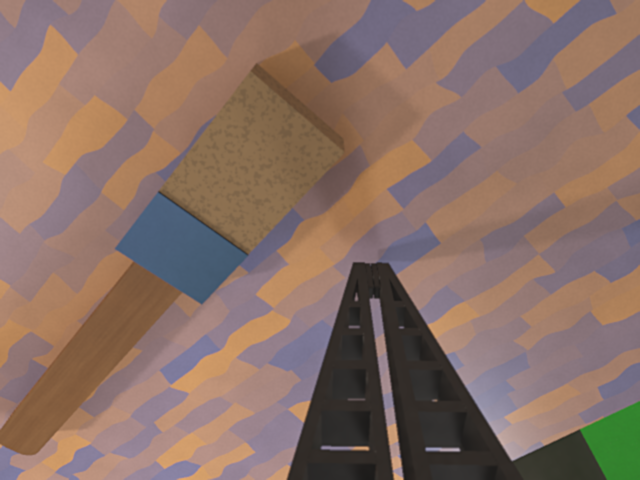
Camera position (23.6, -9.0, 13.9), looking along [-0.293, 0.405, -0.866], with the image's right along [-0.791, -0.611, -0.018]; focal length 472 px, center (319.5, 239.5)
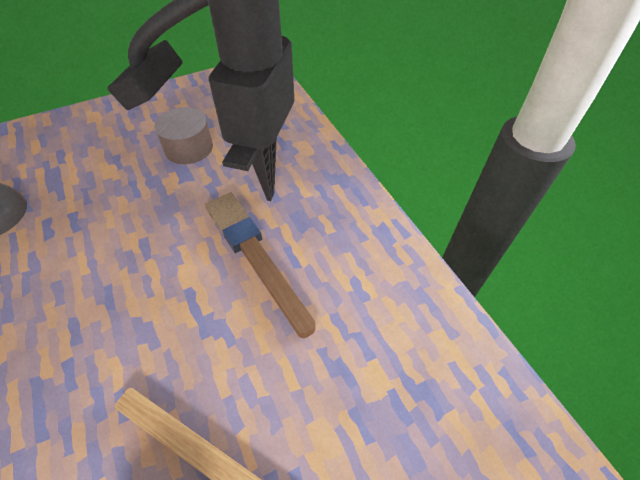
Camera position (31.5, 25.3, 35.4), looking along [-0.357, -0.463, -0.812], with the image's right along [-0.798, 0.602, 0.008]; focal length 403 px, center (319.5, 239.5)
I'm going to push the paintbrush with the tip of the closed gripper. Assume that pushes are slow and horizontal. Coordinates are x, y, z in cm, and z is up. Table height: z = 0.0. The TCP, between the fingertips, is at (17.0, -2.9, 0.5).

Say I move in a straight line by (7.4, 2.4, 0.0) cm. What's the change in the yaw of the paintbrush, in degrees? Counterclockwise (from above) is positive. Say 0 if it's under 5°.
22

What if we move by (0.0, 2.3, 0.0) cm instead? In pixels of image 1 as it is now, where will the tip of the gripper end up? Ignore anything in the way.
(328, 310)

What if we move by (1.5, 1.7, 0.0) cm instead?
(305, 278)
